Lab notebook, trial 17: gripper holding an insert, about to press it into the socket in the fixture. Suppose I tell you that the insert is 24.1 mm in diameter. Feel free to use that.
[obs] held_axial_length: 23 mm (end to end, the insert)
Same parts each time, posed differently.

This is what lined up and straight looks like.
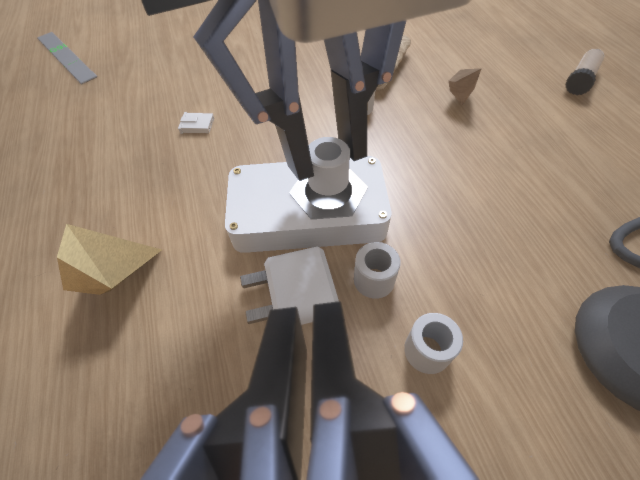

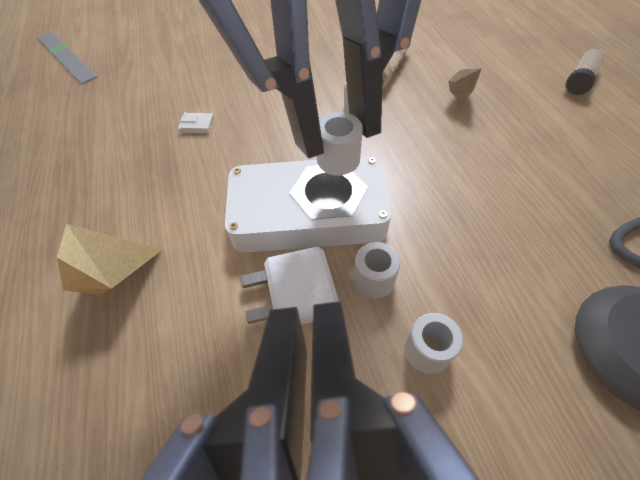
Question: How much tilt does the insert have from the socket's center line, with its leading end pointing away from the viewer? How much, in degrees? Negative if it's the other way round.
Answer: 0.0

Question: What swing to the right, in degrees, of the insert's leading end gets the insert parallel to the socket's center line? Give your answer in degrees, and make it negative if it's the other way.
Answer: 0.0

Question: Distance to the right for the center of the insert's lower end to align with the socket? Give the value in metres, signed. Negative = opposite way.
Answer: -0.0057

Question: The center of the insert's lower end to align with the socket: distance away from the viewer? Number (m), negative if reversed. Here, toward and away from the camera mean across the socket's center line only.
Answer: 0.0002
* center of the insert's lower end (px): (338, 159)
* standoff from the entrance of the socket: 0.0256 m

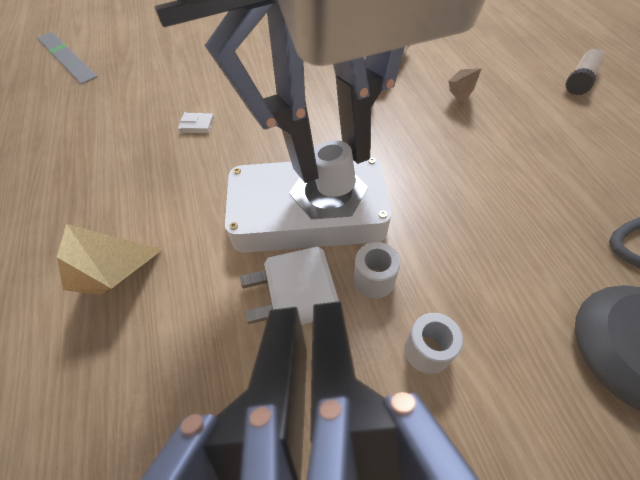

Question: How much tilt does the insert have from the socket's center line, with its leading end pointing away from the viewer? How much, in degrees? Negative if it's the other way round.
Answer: -6.6

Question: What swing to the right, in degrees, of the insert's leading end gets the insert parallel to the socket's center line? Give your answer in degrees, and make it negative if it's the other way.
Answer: -9.1

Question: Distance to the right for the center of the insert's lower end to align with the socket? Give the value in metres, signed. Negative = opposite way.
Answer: -0.0048

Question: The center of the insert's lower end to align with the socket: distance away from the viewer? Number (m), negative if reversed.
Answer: -0.0025
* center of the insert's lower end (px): (336, 182)
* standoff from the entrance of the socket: 0.0034 m

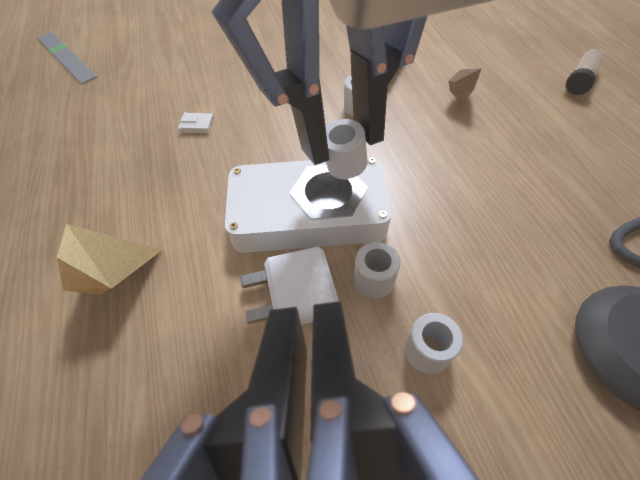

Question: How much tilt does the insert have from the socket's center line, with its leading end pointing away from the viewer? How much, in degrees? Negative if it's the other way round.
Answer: 3.6

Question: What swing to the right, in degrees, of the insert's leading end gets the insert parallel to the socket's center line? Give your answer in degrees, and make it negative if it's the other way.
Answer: -8.6

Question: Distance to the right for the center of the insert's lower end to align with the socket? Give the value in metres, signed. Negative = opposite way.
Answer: -0.0109

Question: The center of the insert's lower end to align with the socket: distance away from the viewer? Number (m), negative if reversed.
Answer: -0.0063
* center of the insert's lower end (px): (347, 162)
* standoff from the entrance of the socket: 0.0166 m

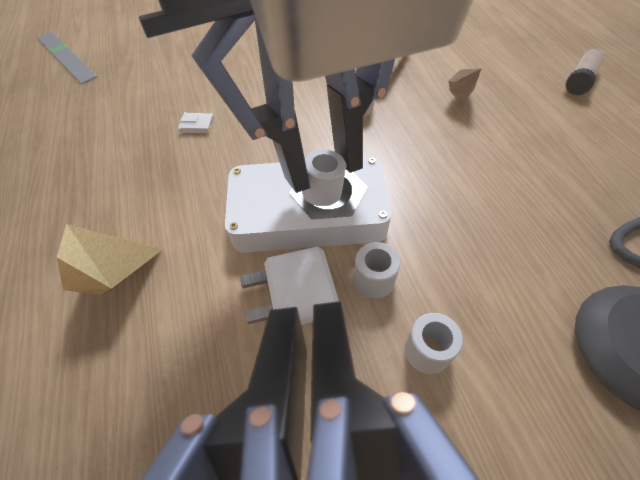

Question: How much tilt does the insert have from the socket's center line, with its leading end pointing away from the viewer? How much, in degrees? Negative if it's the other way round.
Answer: -2.6

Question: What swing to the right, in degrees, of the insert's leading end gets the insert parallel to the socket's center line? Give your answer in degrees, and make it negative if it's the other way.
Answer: 6.3

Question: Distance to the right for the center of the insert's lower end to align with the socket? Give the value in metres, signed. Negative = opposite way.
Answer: 0.0042

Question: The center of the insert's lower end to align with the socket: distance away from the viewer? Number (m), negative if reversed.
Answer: 0.0034
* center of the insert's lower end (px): (321, 191)
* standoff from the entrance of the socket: 0.0025 m

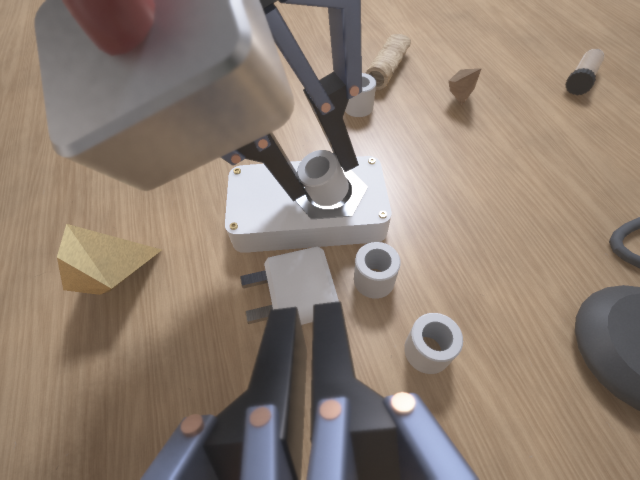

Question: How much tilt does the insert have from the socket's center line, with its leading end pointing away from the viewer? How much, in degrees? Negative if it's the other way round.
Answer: 8.0

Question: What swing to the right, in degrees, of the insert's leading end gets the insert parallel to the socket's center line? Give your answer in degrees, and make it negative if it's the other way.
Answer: -16.4

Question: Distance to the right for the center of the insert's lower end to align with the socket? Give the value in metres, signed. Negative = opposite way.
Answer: -0.0004

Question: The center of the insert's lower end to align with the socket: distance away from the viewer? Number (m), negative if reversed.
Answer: 0.0028
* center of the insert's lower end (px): (329, 188)
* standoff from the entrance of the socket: 0.0039 m

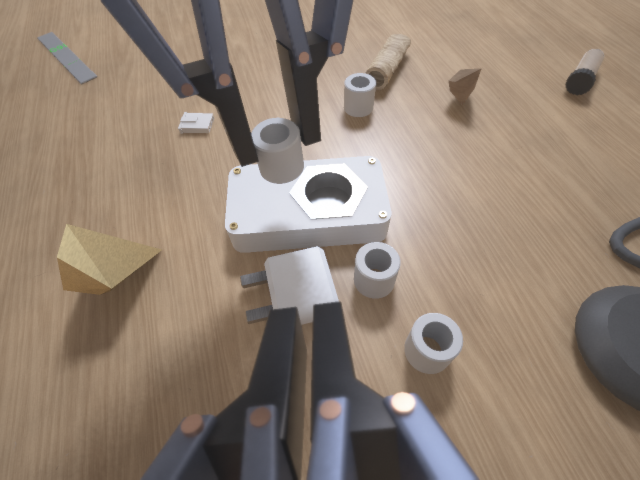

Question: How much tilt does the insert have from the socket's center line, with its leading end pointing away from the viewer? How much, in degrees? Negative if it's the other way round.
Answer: 0.7

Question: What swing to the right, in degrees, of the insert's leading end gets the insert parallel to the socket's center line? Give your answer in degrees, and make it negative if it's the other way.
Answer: -1.9

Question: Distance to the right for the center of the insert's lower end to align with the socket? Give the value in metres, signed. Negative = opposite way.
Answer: 0.0255

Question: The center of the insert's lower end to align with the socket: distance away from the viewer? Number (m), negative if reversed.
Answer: 0.0073
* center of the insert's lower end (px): (281, 166)
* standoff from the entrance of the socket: 0.0303 m

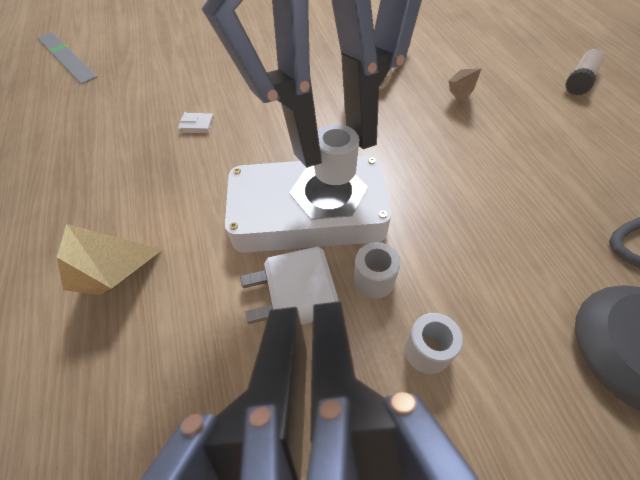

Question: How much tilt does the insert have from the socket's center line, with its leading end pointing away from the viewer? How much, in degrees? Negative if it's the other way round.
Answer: -2.0

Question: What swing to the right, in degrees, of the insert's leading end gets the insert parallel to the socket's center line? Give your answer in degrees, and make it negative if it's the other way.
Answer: 1.4

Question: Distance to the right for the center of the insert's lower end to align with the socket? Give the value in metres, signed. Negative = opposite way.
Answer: -0.0040

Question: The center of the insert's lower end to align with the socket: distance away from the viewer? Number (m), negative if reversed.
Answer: 0.0003
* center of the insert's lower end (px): (335, 169)
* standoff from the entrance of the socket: 0.0177 m
